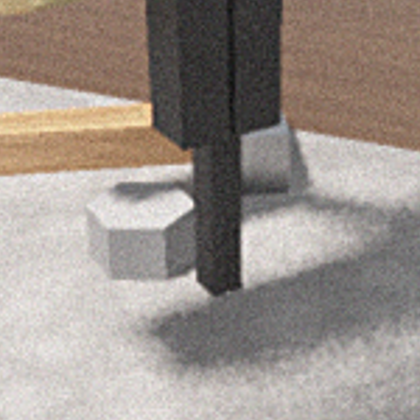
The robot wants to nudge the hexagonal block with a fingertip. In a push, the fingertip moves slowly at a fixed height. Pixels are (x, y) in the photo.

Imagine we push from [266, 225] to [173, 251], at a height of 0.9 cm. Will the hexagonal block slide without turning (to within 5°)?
No
